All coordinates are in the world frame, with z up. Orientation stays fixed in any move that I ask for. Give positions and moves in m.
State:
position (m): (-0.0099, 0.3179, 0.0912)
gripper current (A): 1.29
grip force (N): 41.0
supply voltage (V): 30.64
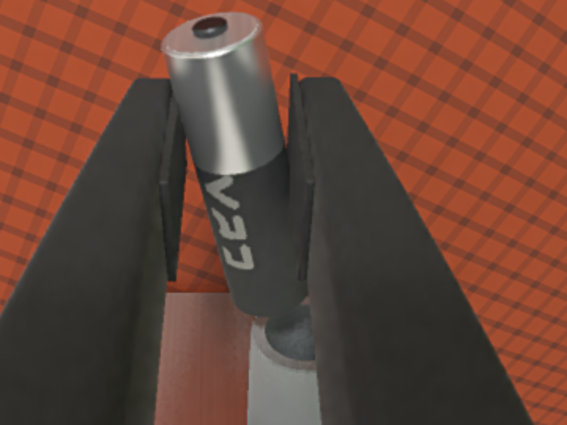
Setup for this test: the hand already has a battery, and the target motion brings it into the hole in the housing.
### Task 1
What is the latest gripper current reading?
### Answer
1.29 A
